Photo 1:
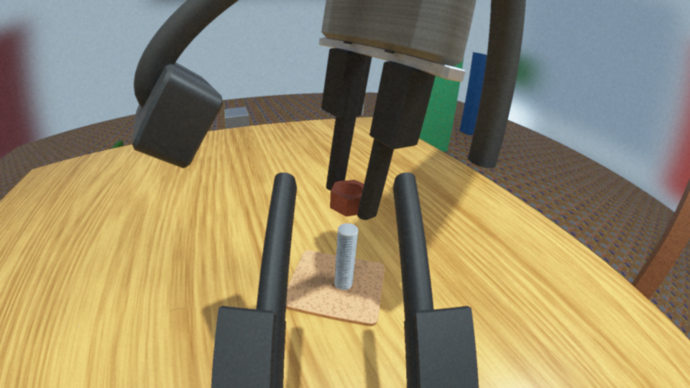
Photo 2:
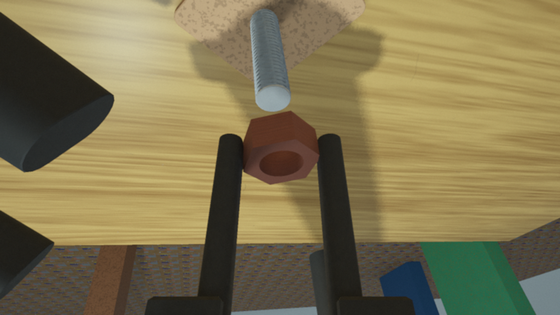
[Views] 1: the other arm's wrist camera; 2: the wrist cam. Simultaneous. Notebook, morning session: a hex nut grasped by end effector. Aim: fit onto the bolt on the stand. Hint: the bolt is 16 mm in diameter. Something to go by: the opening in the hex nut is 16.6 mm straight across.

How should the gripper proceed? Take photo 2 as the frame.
It's lined up and straight, so guide it straight on.
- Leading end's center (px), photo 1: (349, 205)
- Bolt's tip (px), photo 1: (348, 229)
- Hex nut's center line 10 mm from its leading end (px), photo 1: (350, 193)
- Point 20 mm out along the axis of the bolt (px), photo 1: (349, 206)
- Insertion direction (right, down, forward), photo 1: [-0.06, 0.86, 0.50]
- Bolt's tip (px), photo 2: (273, 99)
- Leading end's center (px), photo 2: (278, 136)
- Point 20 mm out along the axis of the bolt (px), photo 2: (277, 134)
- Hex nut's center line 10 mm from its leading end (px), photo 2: (280, 156)
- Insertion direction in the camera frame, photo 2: [-0.10, -0.81, 0.58]
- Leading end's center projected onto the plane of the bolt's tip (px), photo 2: (273, 99)
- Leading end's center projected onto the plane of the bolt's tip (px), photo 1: (347, 229)
